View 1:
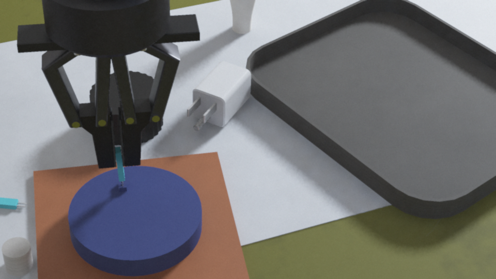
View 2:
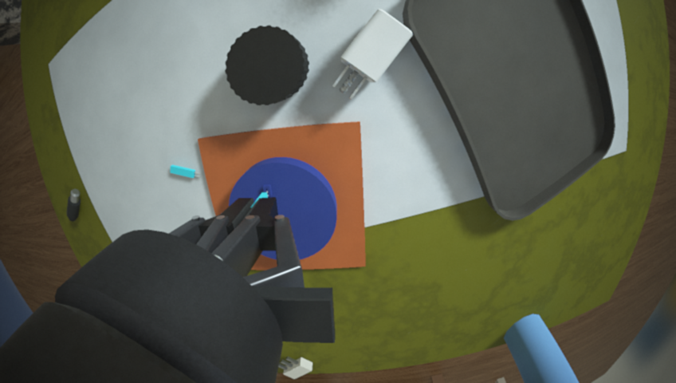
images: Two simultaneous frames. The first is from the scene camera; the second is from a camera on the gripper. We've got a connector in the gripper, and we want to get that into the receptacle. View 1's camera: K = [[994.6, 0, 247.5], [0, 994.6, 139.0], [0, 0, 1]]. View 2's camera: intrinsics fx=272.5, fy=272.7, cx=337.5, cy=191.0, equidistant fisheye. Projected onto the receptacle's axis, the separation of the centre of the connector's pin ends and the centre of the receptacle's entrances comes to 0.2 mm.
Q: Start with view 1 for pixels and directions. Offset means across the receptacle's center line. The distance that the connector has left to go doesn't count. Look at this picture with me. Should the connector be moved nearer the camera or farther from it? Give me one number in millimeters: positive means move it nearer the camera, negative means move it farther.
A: -2 mm
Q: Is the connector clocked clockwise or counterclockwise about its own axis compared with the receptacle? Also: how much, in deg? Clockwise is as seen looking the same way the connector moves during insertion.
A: Can't tell exactly from this view: somewhere between 28° clockwise and 24° counterclockwise. A closer look or another angle would help.
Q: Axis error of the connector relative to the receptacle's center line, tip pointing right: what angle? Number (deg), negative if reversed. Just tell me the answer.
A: 3
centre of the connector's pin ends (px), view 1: [122, 185]
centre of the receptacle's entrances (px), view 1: [122, 183]
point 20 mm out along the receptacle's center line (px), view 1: [120, 159]
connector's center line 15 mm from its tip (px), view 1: [120, 167]
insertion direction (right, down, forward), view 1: [-0.03, 0.76, 0.65]
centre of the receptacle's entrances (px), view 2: [267, 191]
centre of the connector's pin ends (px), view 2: [267, 193]
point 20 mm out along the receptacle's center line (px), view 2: [259, 203]
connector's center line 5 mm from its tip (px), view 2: [265, 196]
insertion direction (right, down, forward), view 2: [0.01, -0.39, 0.92]
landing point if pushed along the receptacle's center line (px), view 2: [267, 193]
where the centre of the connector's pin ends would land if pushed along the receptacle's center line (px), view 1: [122, 185]
